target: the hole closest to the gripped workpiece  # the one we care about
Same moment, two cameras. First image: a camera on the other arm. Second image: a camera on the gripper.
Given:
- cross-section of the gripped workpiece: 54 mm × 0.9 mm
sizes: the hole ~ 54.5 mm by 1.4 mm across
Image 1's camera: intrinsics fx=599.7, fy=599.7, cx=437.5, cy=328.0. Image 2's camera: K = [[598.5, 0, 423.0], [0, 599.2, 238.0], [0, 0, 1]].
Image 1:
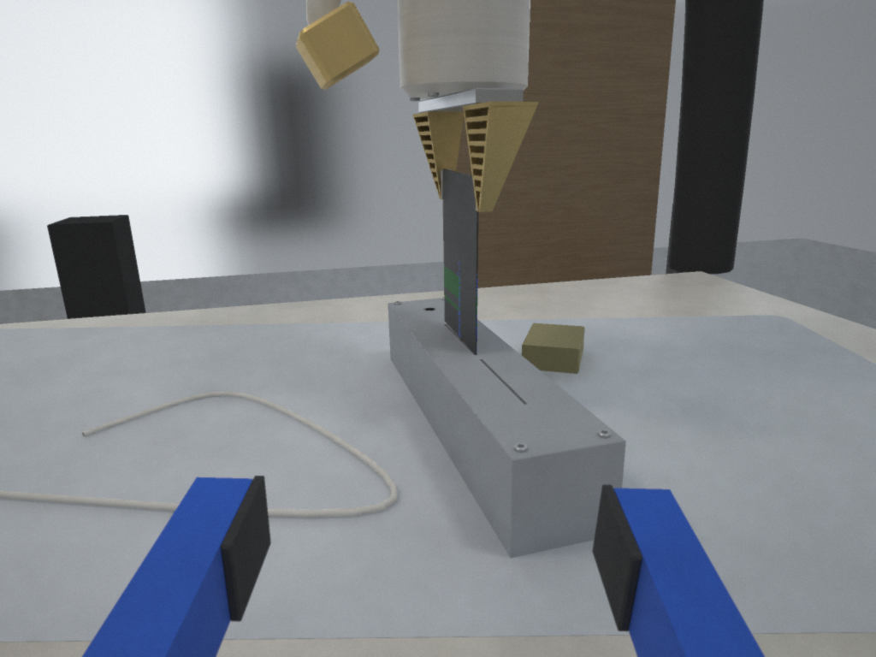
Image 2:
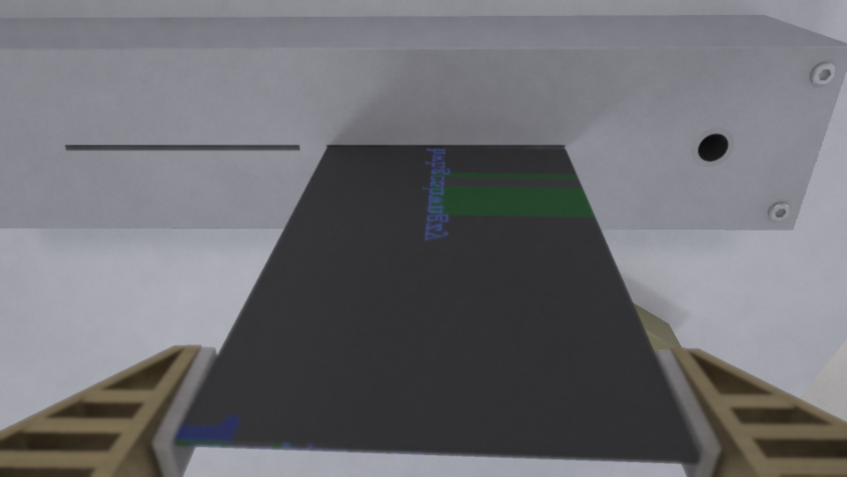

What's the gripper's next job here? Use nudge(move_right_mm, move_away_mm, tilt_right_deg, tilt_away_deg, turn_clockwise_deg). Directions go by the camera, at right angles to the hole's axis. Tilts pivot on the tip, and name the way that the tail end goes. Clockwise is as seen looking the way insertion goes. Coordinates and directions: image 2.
nudge(0.0, 0.0, 2, 0, 0)
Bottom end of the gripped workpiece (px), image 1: (459, 336)
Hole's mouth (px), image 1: (459, 338)
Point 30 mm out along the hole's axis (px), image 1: (458, 284)
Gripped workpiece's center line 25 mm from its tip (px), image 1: (459, 292)
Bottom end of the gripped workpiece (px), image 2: (445, 149)
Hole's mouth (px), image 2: (445, 147)
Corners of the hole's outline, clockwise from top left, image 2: (330, 144), (561, 144), (560, 150), (331, 150)
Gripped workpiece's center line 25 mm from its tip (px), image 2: (443, 196)
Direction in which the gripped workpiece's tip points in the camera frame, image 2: [0.05, -0.49, 0.87]
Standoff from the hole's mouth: 1.0 mm
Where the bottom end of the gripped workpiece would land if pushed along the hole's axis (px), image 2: (445, 147)
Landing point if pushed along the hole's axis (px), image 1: (459, 338)
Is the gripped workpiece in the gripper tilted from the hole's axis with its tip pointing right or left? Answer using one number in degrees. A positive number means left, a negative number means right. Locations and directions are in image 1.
1
